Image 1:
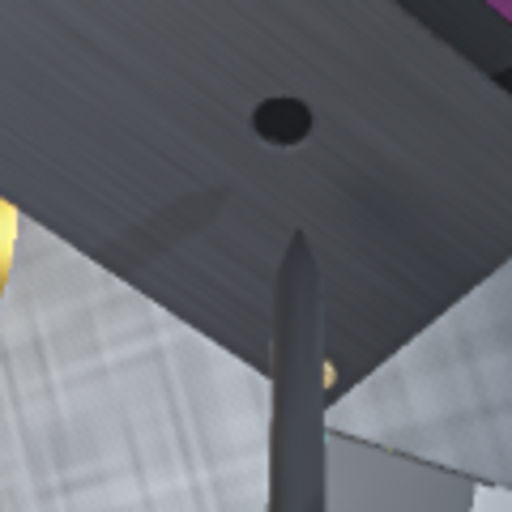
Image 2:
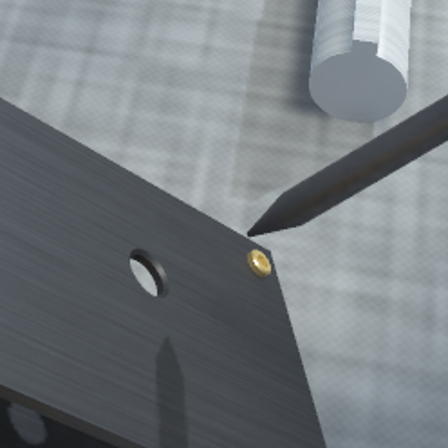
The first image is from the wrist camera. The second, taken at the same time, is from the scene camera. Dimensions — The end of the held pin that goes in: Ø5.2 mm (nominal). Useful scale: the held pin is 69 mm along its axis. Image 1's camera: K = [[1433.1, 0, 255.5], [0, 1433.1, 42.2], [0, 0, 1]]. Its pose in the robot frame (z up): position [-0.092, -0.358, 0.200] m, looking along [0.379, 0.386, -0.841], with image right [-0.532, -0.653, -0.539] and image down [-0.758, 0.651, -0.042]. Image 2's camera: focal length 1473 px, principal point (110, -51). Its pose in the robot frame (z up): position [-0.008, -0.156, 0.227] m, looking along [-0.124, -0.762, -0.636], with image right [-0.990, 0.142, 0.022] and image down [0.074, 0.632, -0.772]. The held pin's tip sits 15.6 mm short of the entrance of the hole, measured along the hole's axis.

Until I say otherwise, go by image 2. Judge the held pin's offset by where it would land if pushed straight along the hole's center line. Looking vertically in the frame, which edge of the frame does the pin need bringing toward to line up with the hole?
The top edge

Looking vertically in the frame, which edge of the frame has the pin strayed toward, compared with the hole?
The bottom edge

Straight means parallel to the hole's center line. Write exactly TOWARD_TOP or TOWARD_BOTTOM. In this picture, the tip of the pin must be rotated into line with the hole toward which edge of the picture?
TOWARD_BOTTOM

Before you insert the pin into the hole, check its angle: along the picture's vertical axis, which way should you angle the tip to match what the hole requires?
Down

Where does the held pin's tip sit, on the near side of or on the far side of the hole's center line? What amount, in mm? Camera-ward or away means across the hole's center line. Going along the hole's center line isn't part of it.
2 mm to the far side

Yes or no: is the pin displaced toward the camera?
No
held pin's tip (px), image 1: (298, 231)
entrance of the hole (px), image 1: (283, 124)
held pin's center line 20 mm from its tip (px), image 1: (297, 368)
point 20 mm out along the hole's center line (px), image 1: (281, 226)
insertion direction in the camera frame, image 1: [0.03, -0.49, 0.87]
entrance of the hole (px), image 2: (149, 272)
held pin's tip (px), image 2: (248, 234)
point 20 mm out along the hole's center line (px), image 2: (250, 197)
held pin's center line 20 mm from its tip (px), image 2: (362, 167)
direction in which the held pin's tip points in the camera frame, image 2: [-0.74, 0.54, 0.40]
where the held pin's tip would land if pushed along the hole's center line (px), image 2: (170, 292)
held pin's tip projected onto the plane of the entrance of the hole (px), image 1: (298, 152)
